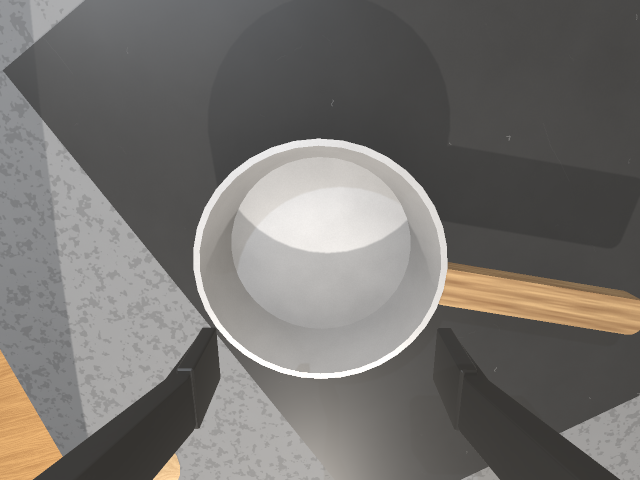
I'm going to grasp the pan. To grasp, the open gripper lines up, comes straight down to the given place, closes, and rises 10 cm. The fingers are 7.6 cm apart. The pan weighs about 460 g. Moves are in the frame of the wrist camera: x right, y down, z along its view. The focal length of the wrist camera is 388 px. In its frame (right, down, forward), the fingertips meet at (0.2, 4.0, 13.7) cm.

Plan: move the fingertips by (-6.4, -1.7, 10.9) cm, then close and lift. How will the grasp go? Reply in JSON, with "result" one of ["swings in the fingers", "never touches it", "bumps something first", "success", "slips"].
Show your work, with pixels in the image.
Open fingertips: (161, 275) and (281, 275)
Their height above the table: 1.6 cm
Way in: clear.
The fingers overlap it by 2.7 cm from their tips.
Width at the pads: 1.2 cm
Once gripped, the pads press on it about 15° from head-on.
Weight: about 460 g
Center of mass: (335, 256), 7.4 cm horizontally from the middle of where it's gripped
That's more twist than the pads can resist.
Answer: {"result": "swings in the fingers"}

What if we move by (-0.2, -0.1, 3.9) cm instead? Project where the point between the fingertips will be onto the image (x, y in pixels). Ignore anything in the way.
(320, 327)

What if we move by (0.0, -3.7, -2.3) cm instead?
(327, 249)

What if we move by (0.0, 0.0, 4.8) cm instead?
(324, 324)

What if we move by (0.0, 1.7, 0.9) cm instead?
(325, 392)
